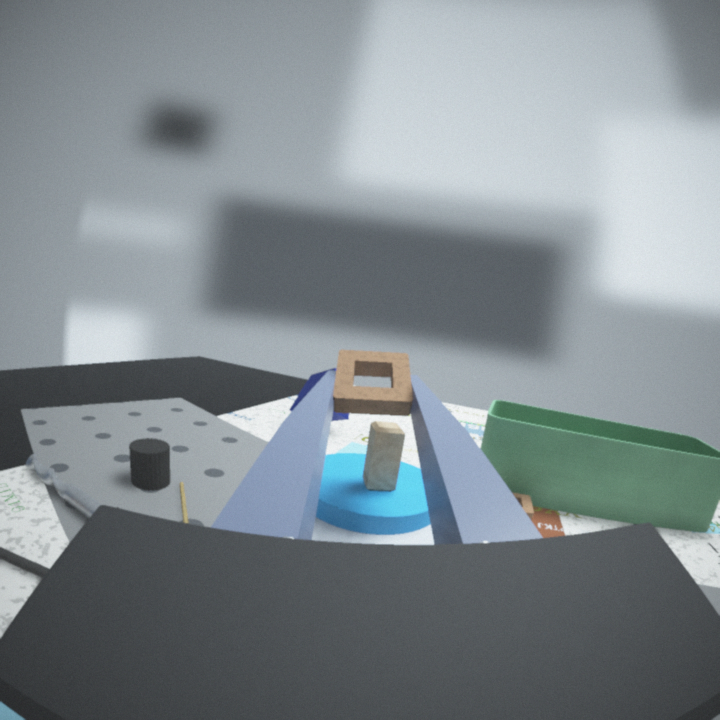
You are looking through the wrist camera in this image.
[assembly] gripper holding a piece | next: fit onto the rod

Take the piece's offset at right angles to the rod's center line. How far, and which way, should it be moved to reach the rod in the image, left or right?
10 mm right
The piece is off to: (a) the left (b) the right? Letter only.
a
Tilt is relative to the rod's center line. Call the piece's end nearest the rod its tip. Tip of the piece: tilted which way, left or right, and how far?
2° to the right
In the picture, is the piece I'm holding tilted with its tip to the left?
No
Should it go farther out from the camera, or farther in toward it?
Farther out from the camera, 10 mm.
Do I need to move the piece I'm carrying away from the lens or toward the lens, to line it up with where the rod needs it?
I need to move it away from the lens.
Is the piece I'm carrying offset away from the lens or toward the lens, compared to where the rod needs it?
It's offset toward the lens.
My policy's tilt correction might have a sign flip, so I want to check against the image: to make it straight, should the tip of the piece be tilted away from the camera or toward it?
The tip should be tilted toward the camera.
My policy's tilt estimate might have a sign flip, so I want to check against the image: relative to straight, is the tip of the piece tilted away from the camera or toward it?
The tip is tilted away from the camera.
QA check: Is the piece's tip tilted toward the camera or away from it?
The tip is tilted 33° away from the camera.
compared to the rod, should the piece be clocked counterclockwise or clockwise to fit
counterclockwise
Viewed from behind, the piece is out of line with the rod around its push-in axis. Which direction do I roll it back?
Counterclockwise
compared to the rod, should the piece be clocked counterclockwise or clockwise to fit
counterclockwise
